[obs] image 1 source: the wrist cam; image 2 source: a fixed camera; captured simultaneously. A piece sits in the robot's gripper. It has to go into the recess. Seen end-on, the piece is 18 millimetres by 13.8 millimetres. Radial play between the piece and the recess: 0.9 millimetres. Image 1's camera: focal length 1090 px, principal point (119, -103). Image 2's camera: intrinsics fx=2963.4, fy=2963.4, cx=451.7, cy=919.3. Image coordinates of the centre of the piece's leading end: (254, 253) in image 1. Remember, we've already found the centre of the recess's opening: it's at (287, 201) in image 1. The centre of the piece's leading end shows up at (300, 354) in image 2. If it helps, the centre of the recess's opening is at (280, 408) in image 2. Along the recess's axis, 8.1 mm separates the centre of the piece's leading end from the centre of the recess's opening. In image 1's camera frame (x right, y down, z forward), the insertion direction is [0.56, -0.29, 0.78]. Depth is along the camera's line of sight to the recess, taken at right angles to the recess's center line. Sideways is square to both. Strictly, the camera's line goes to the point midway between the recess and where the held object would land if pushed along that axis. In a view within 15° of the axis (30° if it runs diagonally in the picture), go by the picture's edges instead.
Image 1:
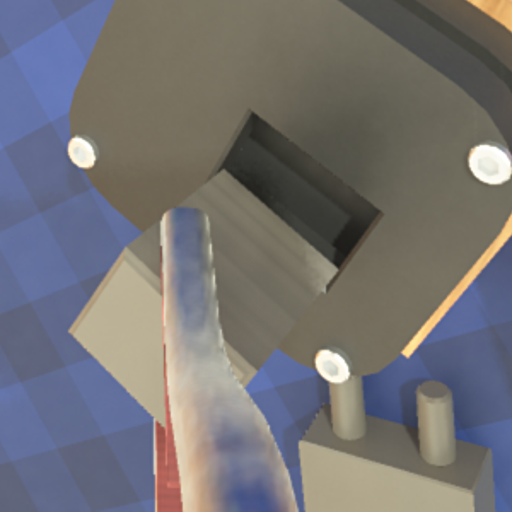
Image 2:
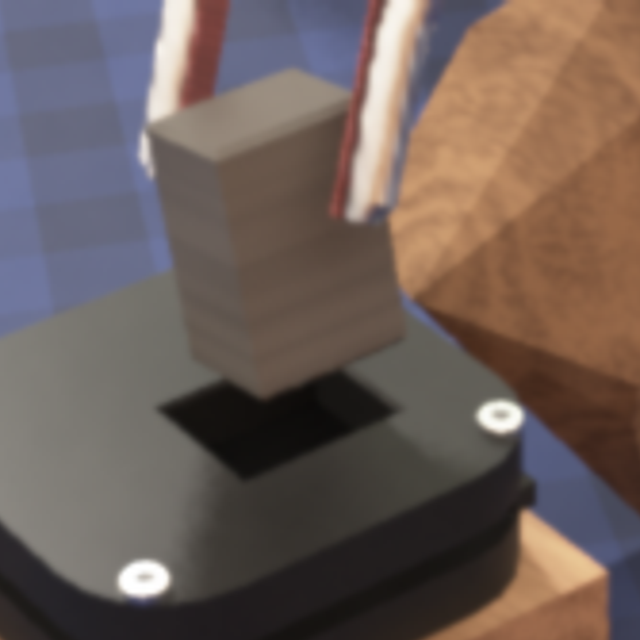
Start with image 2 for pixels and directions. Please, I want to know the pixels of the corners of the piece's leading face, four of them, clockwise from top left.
(204, 365), (334, 311), (398, 343), (265, 400)
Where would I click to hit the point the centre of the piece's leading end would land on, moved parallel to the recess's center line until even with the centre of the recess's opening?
(303, 419)
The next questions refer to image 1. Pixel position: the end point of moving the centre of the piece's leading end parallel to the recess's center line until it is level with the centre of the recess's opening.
(282, 220)
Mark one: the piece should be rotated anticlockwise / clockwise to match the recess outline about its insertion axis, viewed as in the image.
anticlockwise
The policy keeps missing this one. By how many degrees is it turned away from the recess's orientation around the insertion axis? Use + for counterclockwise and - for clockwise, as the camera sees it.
-2.0°
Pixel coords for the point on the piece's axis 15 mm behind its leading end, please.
(202, 305)
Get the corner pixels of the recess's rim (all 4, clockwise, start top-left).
(250, 113), (378, 213), (324, 288), (205, 190)
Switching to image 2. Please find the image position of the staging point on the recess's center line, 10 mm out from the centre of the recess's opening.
(276, 328)
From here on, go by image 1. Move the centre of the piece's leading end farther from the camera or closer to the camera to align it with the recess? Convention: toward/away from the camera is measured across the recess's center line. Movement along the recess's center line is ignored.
Closer
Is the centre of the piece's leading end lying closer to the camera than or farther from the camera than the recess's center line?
Farther
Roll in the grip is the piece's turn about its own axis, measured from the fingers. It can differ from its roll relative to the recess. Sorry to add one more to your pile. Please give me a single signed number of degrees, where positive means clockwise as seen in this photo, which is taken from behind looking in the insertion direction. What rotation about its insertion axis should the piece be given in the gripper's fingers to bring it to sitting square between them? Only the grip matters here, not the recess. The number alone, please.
-26.9
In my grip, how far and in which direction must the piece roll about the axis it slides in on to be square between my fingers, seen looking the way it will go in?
26.9° counterclockwise
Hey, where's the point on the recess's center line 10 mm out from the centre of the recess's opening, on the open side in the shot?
(251, 242)
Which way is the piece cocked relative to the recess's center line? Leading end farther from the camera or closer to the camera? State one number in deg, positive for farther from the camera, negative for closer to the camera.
11.3
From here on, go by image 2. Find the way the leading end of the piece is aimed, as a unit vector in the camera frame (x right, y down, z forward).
[0.14, 0.80, 0.58]
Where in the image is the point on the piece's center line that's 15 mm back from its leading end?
(276, 218)
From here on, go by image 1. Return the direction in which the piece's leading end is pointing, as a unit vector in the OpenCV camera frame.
[0.50, -0.12, 0.86]
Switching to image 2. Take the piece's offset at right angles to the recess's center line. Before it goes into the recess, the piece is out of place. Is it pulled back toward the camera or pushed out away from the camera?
Pulled back
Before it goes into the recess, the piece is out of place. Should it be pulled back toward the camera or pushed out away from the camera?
Pushed out
